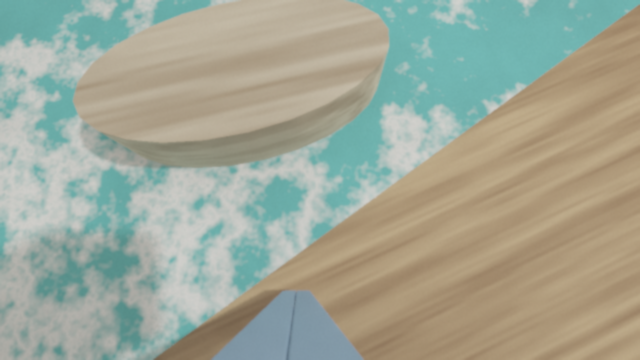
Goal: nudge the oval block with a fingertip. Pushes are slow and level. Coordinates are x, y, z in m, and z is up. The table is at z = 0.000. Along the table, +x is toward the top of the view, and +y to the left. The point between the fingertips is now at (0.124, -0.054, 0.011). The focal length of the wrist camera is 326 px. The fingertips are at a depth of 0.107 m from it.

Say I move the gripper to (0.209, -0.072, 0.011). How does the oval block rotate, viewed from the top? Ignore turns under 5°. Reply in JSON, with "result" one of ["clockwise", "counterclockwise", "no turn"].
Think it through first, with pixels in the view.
The push goes from (296, 295) to (348, 67).
In the view, it goes mostly up.
The center of mass is at (244, 86). Projected to the push's height, it's at (246, 90).
The push's line passes right of the center of mass.
Pushing up, right of the center of mass, turns it counterclockwise.
Answer: {"result": "counterclockwise"}
